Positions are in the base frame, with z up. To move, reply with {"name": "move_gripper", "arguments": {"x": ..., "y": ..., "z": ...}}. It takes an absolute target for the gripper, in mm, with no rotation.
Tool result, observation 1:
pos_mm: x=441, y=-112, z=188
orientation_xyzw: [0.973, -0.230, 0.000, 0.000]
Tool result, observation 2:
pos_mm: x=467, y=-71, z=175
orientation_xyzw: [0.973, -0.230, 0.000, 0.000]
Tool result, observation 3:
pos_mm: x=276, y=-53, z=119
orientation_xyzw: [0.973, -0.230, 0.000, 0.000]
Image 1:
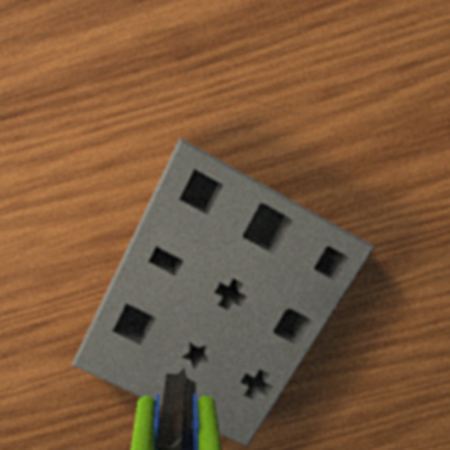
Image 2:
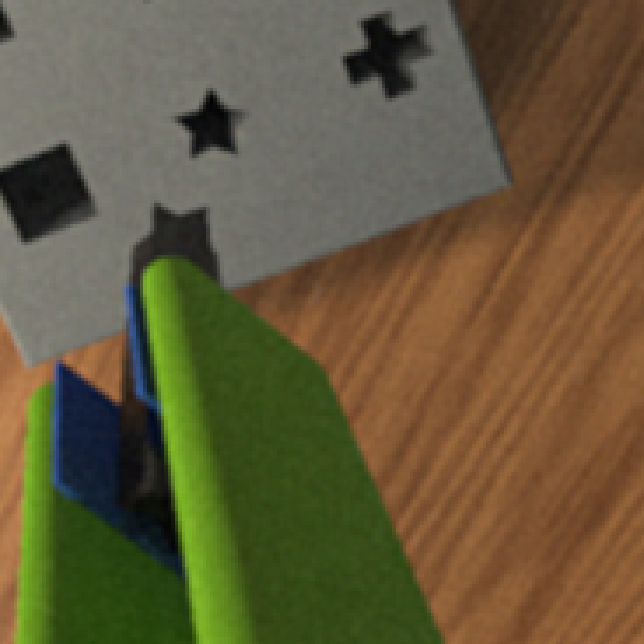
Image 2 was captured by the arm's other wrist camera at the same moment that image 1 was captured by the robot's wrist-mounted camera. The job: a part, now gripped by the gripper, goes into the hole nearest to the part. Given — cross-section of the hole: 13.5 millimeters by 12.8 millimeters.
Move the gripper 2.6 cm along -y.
{"name": "move_gripper", "arguments": {"x": 276, "y": -79, "z": 119}}
